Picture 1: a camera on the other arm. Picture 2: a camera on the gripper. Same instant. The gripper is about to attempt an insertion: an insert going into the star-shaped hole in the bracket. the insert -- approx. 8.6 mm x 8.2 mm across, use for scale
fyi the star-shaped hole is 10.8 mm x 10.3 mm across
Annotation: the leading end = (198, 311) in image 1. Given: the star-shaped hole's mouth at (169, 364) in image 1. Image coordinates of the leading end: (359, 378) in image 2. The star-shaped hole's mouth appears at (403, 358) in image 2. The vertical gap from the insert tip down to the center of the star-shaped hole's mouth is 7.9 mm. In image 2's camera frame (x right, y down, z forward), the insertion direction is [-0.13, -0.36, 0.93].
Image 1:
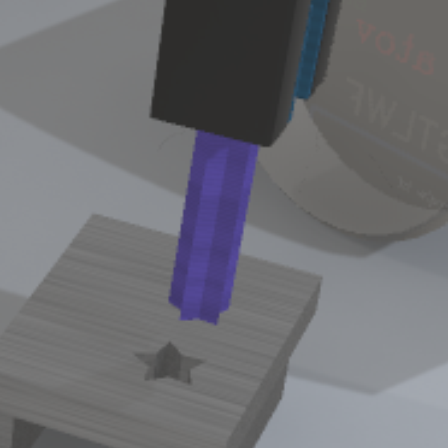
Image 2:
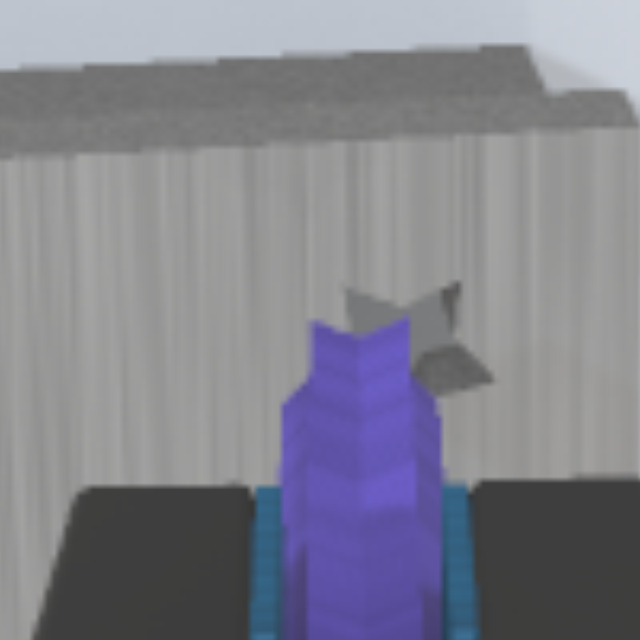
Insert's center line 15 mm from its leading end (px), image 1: (215, 216)
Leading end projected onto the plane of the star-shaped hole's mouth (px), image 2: (344, 325)
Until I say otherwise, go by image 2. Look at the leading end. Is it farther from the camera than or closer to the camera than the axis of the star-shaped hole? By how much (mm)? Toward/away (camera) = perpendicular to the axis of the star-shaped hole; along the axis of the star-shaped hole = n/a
3.0 mm closer
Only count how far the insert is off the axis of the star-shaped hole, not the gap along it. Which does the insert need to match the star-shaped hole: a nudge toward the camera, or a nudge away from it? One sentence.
It needs a nudge away from the camera.
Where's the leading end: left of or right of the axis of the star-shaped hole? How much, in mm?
2.6 mm left
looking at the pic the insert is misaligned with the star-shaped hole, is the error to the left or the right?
to the left
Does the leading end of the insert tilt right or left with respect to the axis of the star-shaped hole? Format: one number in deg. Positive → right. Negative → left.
6
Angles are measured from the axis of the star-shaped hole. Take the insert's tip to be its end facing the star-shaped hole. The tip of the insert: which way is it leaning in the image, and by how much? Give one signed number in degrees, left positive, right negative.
-6°
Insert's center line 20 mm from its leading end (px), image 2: (362, 534)
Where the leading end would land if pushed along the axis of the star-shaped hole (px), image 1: (191, 356)
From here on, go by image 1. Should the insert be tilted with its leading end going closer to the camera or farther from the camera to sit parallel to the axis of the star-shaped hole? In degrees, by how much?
6° farther
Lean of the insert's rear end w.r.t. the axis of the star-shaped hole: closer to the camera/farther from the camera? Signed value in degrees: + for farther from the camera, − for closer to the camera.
6
